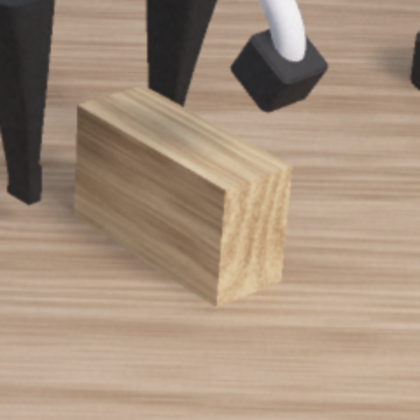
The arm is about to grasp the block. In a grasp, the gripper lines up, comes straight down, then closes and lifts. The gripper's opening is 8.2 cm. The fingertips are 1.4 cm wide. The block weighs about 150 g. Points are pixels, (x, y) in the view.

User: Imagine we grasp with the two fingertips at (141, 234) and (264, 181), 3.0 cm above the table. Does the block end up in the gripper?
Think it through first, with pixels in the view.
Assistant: Way in: clear.
The fingers overlap it by 3.0 cm from their tips.
Width at the pads: 4.0 cm
Once gripped, the pads press on it head-on.
Weight: about 150 g
Center of mass: (178, 192), 1.9 cm horizontally from the middle of where it's gripped
The pads can hold that.
Answer: Yes
